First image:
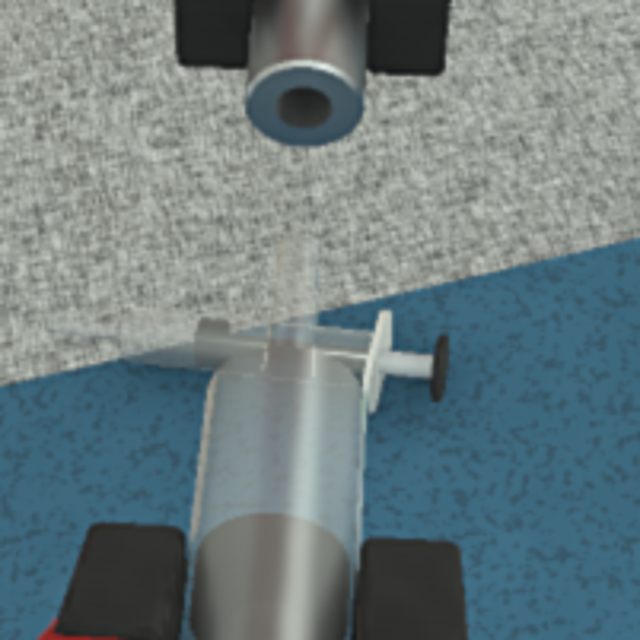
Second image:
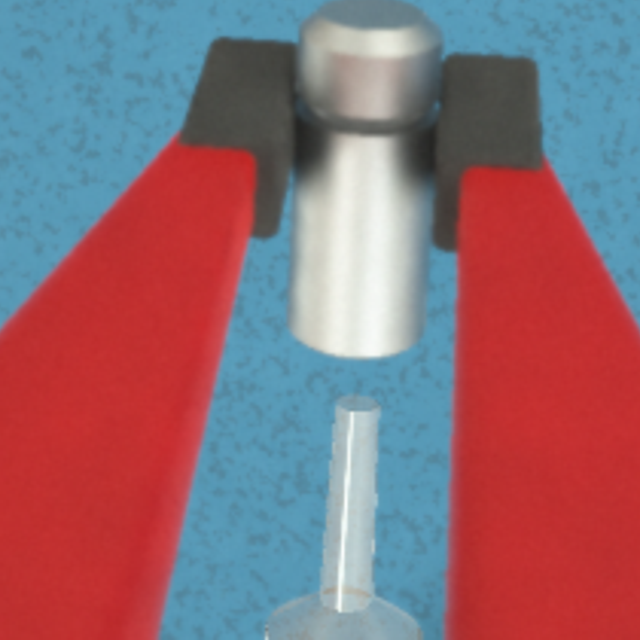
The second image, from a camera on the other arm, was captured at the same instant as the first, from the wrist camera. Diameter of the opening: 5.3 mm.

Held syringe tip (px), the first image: (299, 247)
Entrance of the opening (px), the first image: (303, 108)
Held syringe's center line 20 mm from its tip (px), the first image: (286, 398)
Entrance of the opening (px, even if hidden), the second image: (355, 327)
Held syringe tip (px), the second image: (357, 403)
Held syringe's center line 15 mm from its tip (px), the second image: (347, 569)
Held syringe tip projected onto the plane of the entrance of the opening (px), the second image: (363, 286)
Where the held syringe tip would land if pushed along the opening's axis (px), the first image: (305, 162)

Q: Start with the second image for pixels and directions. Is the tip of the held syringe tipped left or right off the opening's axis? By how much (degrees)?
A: 0°

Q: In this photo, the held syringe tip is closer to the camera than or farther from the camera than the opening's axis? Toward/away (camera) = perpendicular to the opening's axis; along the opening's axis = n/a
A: Farther

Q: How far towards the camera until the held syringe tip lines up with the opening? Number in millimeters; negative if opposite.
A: 7.2

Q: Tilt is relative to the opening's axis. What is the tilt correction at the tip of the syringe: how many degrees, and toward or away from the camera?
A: 8° toward the camera
